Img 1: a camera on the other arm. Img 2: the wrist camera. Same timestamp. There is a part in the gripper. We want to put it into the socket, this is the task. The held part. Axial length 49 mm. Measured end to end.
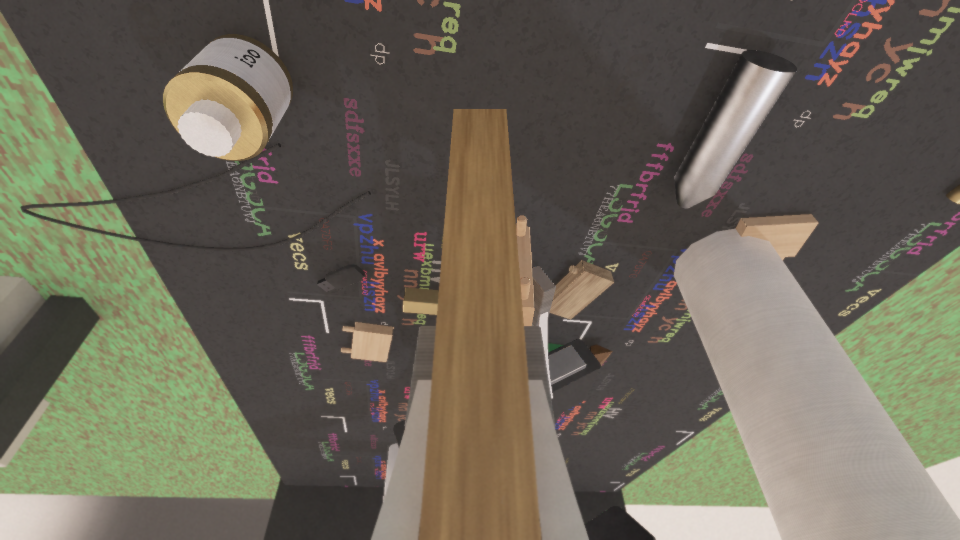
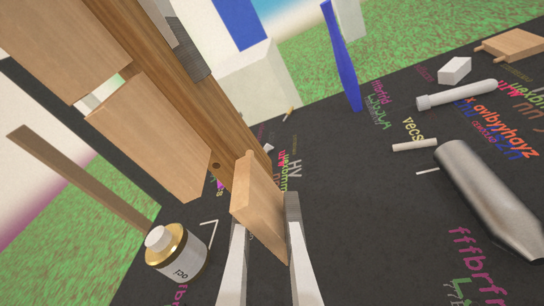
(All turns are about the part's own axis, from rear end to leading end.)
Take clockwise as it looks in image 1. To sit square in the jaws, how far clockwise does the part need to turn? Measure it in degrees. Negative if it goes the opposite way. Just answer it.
-30
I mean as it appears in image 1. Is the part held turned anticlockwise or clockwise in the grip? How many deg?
Clockwise, 30 degrees
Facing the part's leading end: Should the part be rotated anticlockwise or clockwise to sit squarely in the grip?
Anticlockwise
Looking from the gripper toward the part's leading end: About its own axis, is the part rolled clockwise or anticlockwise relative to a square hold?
Anticlockwise
